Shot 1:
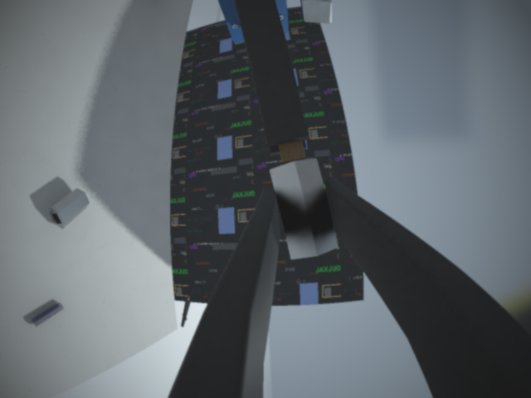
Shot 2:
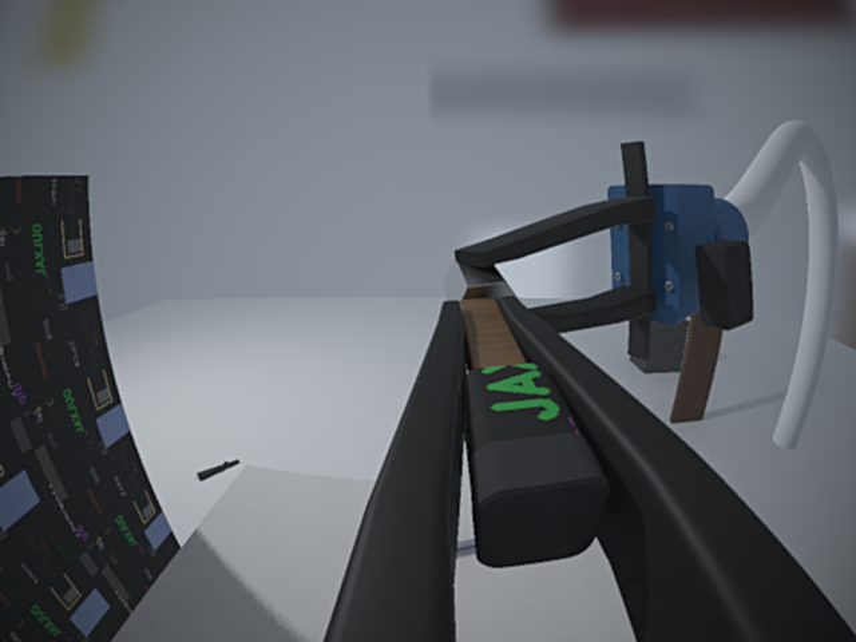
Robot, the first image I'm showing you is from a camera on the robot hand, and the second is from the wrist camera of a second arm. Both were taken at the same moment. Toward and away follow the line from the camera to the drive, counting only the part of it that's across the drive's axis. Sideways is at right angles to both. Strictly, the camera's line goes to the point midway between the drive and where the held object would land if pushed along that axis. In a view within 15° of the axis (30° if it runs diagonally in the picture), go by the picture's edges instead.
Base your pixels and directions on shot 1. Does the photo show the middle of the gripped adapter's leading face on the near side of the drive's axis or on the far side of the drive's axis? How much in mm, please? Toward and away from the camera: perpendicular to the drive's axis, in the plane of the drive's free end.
5 mm to the near side
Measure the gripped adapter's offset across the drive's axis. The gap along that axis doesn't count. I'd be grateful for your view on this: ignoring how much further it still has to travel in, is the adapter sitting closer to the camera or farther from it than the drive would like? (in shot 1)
closer
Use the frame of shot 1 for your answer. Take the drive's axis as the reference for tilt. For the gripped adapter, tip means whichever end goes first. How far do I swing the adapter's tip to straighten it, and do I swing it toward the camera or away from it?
3°, away from the camera
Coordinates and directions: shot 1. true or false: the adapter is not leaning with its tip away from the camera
true
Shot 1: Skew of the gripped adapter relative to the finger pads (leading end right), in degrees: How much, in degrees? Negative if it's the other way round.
-7
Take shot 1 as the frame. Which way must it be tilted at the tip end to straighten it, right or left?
right
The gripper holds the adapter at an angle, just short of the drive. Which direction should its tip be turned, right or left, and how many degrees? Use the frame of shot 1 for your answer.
Right, 4 degrees
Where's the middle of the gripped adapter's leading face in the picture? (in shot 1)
(292, 166)
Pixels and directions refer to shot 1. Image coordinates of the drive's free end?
(293, 162)
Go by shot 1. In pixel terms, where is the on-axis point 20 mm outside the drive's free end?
(300, 198)
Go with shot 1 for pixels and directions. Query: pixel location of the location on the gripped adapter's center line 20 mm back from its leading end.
(301, 203)
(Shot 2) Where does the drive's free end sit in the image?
(477, 316)
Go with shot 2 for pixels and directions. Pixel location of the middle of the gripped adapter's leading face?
(489, 315)
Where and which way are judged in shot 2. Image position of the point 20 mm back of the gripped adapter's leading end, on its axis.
(480, 296)
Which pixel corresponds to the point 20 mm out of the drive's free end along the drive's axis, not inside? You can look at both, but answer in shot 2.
(471, 299)
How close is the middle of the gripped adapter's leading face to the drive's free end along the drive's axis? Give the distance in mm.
3 mm
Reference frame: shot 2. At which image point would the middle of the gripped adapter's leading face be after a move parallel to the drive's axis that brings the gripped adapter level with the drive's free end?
(491, 318)
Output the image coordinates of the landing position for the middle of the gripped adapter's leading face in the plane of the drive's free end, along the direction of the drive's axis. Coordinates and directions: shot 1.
(291, 161)
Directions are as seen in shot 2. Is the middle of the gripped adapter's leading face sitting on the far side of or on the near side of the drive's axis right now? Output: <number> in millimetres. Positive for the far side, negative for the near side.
3
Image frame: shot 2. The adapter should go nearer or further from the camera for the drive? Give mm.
Nearer, 3 mm.
